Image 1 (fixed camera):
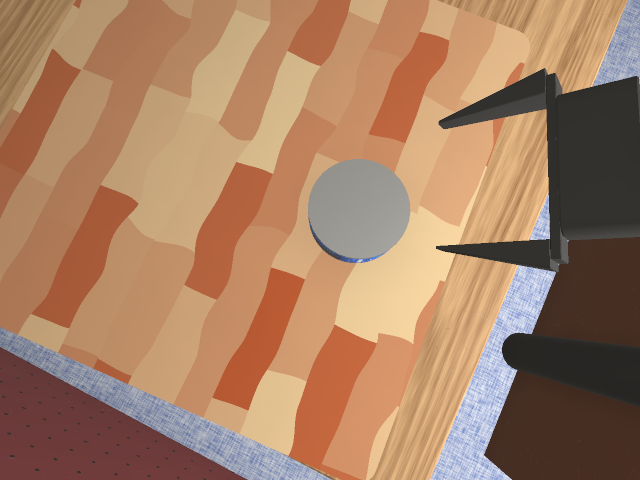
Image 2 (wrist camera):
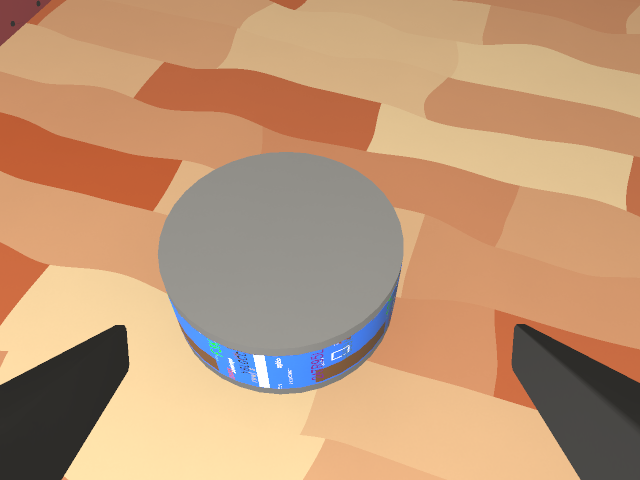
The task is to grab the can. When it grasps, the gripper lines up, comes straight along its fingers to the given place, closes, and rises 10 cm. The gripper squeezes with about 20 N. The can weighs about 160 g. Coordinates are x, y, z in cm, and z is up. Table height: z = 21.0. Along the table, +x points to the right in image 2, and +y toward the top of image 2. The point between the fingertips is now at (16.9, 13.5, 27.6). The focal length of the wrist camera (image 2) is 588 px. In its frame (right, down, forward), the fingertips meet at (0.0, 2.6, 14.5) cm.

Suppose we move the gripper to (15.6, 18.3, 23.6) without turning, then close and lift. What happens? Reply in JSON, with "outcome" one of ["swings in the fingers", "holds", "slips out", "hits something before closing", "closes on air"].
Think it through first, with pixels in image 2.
Open fingertips: (148, 276) and (420, 275)
Their height above the table: 2.6 cm
Way in: clear.
The fingers overlap it by 2.1 cm from their tips.
Width at the pads: 8.3 cm
Once gripped, the pads press on it about 10° from head-on.
Weight: about 160 g
Center of mass: (283, 266)
The pads can hold that.
Answer: {"outcome": "holds"}

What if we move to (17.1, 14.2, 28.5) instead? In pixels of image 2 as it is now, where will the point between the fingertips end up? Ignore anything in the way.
(327, 306)

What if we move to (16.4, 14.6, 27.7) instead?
(302, 308)

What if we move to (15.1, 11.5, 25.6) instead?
(250, 457)

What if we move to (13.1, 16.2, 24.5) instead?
(200, 313)

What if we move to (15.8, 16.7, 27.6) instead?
(282, 243)

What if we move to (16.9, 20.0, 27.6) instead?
(320, 158)
